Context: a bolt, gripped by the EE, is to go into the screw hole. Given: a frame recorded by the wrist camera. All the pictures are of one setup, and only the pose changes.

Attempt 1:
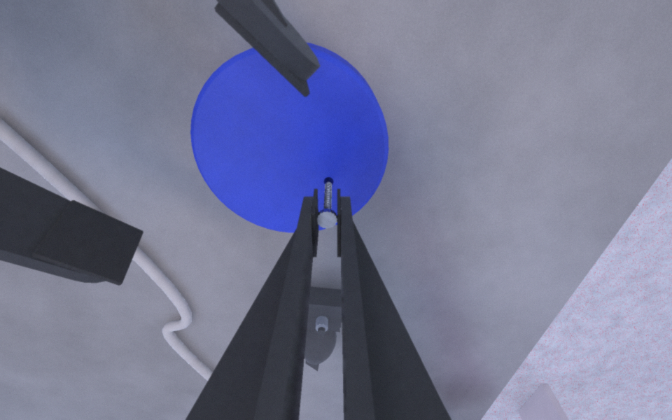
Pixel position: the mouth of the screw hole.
x=328, y=181

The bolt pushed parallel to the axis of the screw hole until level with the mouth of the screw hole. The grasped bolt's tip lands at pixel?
x=328, y=181

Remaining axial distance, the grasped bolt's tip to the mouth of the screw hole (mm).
3 mm

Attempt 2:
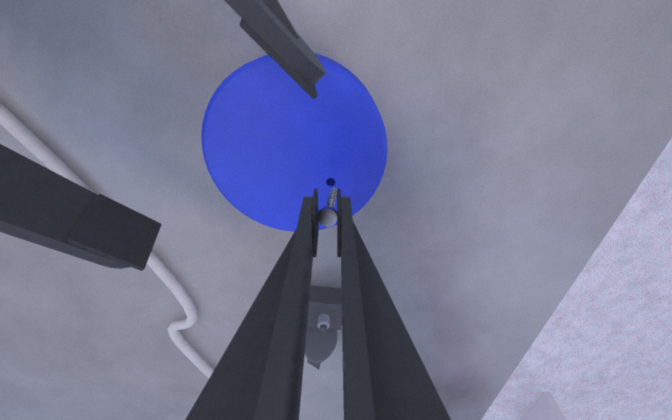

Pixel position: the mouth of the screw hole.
x=330, y=182

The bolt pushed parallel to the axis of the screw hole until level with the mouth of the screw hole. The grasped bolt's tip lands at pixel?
x=334, y=180

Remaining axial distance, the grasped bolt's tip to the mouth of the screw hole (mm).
11 mm
